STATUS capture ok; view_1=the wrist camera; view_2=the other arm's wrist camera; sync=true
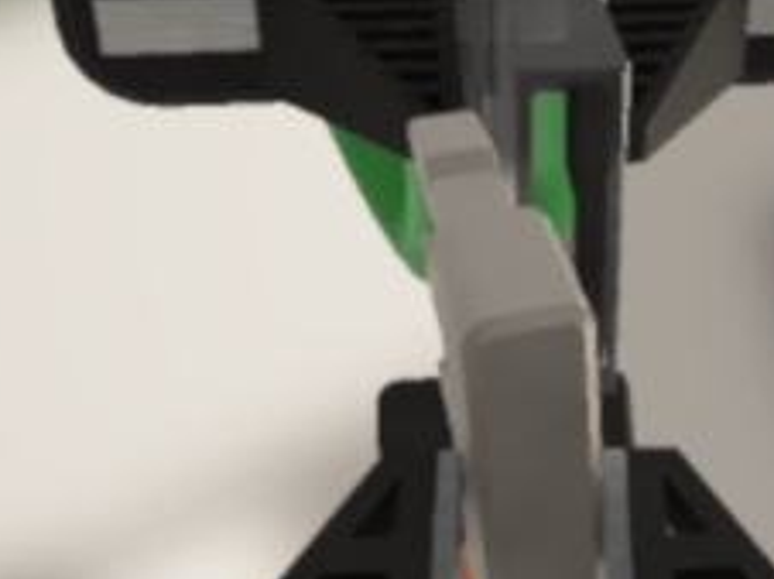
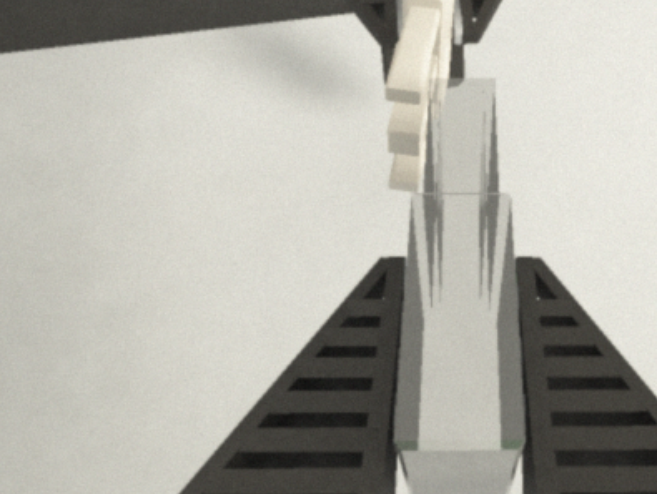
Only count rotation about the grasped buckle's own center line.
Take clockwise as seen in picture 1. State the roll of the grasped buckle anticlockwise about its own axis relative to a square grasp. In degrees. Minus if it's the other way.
4
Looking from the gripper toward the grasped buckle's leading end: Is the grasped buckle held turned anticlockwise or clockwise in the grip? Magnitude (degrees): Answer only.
4 degrees anticlockwise
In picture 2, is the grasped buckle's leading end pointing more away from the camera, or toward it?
Toward
